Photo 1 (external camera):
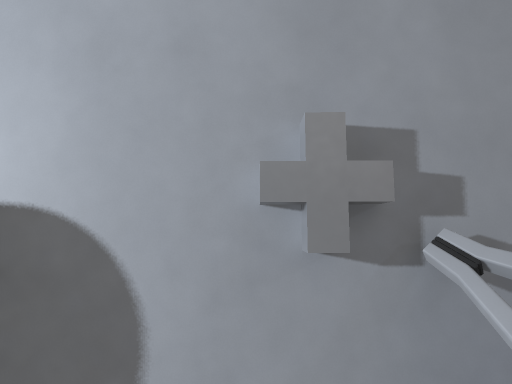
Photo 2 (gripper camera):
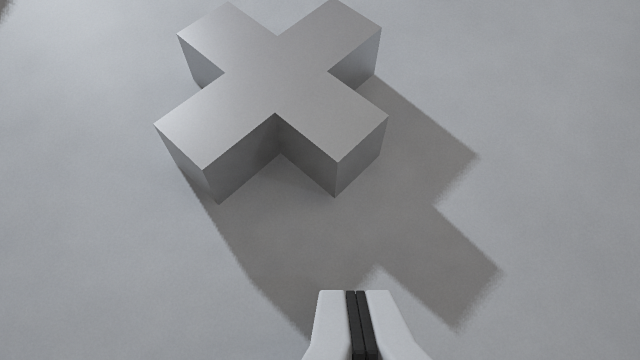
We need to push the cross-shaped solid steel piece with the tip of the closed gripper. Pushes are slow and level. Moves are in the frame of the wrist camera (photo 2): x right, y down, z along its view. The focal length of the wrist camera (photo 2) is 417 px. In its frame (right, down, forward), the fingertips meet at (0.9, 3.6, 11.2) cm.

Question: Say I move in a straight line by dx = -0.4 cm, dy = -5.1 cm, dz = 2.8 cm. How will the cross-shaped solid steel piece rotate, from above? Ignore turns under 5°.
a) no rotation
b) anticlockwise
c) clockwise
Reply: b

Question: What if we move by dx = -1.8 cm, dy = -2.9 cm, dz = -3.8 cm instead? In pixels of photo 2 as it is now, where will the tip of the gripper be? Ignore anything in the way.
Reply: (271, 215)
